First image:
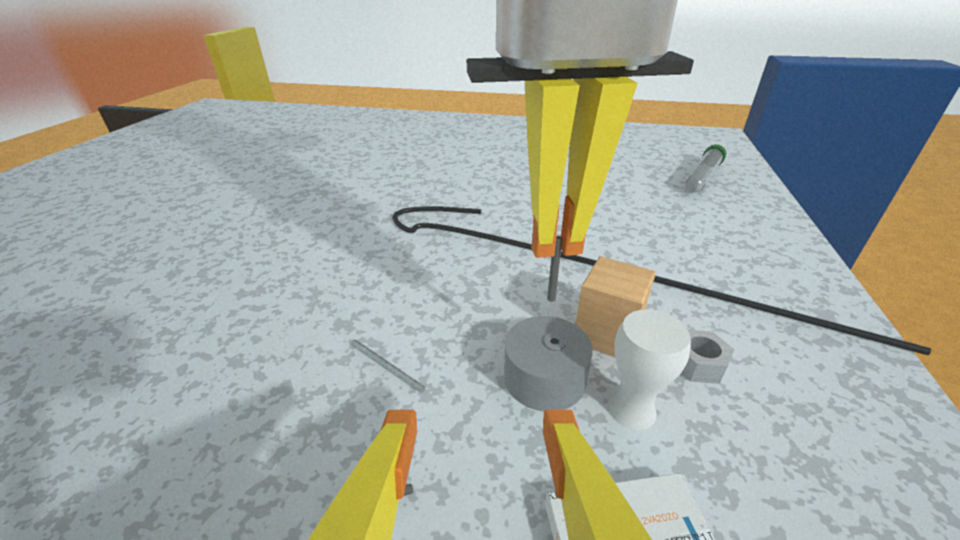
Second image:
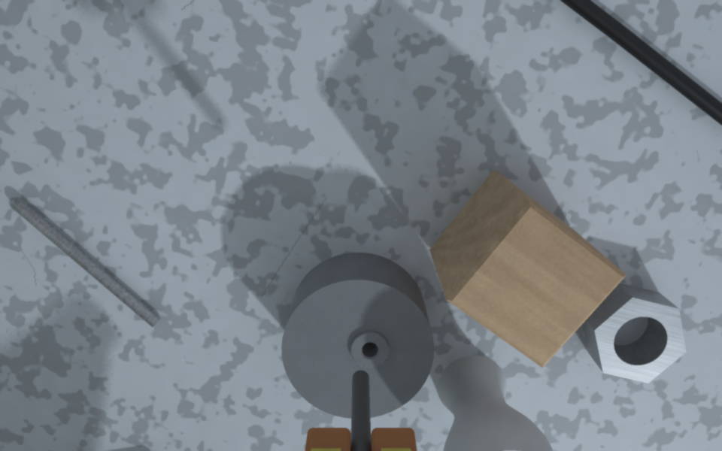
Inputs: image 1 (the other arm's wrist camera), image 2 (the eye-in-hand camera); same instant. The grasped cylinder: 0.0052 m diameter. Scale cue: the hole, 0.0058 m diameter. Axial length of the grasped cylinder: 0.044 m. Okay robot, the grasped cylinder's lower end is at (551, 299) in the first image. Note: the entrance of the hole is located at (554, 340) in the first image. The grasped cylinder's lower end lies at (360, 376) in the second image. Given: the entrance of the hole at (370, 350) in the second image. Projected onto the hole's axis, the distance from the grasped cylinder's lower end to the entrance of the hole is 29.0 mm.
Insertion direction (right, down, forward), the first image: [0.01, 0.81, 0.58]
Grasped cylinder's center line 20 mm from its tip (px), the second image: (360, 411)
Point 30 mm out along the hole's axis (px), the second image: (371, 395)
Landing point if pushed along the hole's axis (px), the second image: (360, 335)
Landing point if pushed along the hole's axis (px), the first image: (547, 334)

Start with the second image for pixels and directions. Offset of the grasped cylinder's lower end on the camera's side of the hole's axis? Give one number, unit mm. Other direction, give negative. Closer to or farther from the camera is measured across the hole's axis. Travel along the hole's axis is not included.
+6

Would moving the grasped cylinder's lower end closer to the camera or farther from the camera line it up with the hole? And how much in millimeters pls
6 mm farther

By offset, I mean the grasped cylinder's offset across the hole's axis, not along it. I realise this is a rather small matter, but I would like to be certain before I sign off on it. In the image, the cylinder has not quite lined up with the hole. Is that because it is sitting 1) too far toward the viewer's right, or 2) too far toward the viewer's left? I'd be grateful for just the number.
2

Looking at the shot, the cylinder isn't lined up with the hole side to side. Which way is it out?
Left

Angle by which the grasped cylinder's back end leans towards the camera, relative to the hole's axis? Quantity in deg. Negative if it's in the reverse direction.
+1
